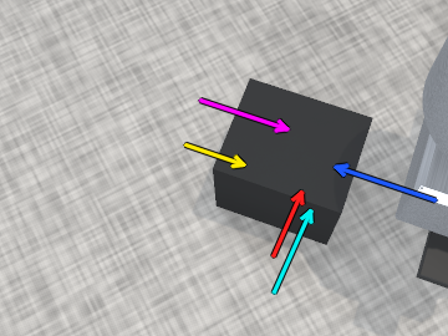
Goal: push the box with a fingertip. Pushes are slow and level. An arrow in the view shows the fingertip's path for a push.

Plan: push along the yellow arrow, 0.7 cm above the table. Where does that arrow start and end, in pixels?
From (185, 144) to (243, 164)

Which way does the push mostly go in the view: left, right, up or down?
right

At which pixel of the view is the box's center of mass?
(289, 164)

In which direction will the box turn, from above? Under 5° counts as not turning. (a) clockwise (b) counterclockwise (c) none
c
